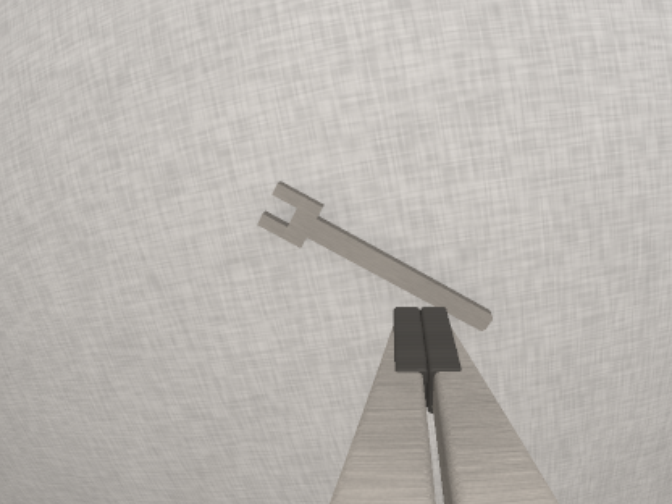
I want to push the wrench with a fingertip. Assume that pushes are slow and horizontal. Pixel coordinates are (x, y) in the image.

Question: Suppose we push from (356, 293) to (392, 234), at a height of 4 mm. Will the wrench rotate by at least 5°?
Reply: Yes
